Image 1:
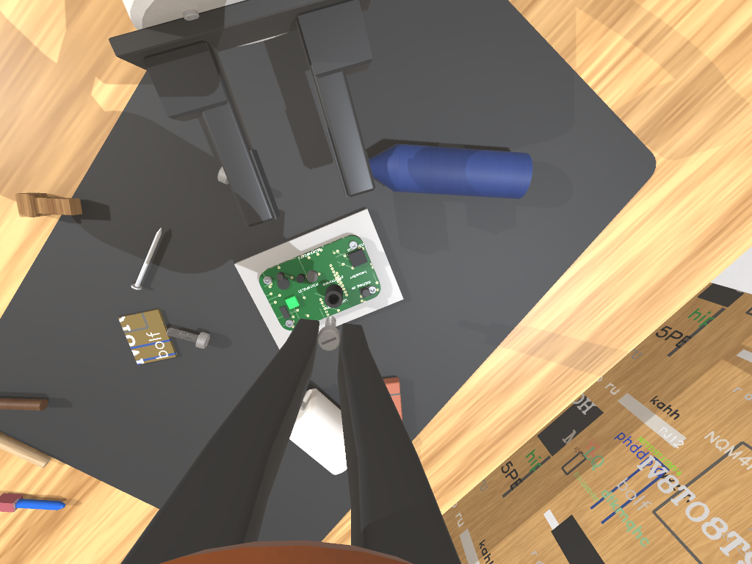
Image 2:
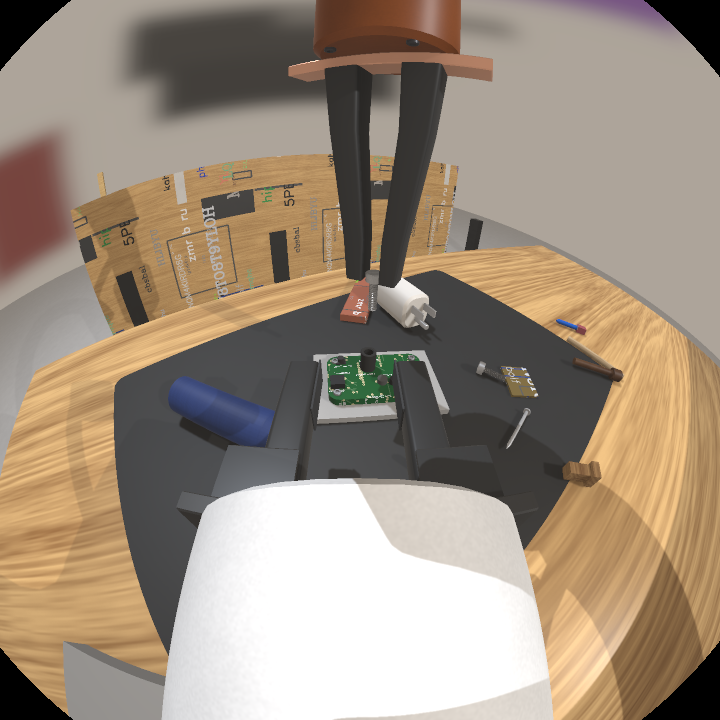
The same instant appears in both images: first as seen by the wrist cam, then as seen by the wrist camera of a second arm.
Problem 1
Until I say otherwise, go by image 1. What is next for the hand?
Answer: It's lined up and straight, so guide it straight in.
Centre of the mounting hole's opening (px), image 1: (333,299)
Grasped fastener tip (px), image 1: (331,320)
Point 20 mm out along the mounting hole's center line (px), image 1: (332,312)
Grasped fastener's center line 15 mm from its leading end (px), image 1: (329,333)
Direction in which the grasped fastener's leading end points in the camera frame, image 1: [-0.08, -0.27, 0.96]
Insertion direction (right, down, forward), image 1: [-0.07, -0.27, 0.96]
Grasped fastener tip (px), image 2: (372,309)
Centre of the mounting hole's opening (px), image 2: (368,351)
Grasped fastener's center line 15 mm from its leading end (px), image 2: (373,285)
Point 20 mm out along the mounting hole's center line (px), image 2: (370,324)
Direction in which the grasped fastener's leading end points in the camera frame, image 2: [-0.03, 0.77, 0.64]
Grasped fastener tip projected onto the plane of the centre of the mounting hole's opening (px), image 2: (369,350)
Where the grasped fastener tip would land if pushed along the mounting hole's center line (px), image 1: (333,300)
